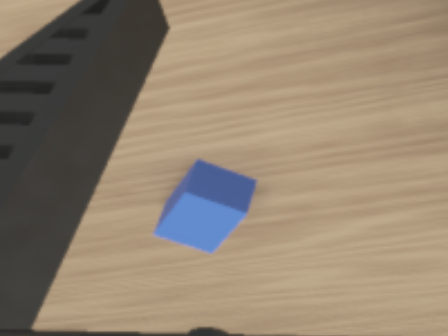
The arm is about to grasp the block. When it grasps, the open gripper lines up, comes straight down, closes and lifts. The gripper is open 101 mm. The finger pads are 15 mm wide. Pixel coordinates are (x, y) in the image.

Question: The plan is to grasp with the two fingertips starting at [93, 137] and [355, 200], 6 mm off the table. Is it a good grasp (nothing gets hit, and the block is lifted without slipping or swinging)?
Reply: No.
